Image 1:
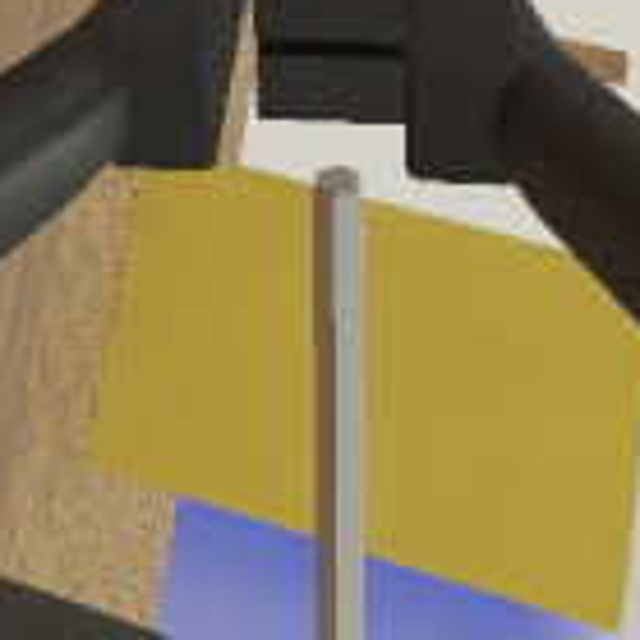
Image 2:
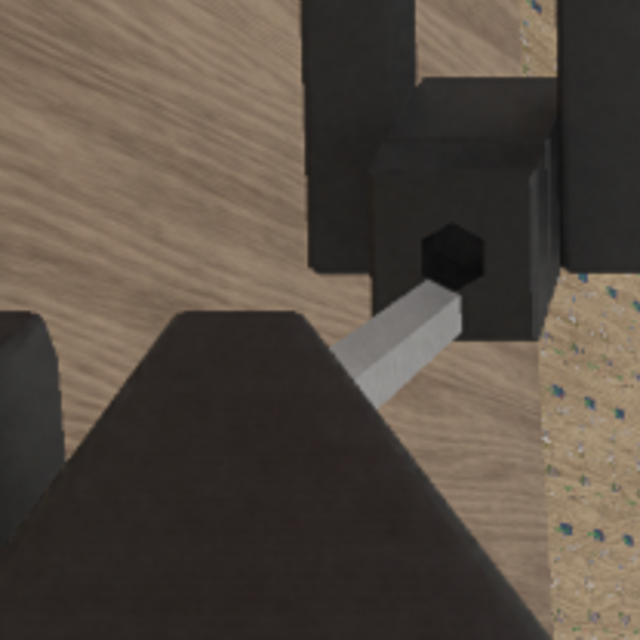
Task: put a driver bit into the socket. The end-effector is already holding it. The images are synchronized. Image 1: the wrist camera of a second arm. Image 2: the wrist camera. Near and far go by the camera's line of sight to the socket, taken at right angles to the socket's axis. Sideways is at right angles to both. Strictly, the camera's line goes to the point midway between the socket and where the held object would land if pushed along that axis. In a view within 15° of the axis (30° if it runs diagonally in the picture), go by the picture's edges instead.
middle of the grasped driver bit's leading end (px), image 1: x=337, y=178
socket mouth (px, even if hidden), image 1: x=335, y=70
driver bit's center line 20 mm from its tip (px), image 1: x=339, y=424
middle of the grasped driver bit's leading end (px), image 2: x=430, y=315
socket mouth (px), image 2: x=452, y=257
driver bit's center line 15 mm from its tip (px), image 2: x=390, y=347
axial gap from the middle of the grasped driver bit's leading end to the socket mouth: 10.1 mm
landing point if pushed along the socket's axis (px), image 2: x=455, y=258
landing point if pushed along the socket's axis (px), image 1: x=336, y=70

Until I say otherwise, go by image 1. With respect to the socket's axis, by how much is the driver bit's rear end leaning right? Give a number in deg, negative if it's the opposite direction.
0

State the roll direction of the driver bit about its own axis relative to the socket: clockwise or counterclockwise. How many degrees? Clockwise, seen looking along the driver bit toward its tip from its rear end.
5° counterclockwise

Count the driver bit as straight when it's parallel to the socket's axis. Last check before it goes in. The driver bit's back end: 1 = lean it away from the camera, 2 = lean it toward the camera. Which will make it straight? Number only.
1

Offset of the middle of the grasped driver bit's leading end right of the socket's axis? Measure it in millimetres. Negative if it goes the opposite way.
0.1

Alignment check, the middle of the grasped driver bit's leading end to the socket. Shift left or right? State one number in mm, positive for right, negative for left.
-0.1
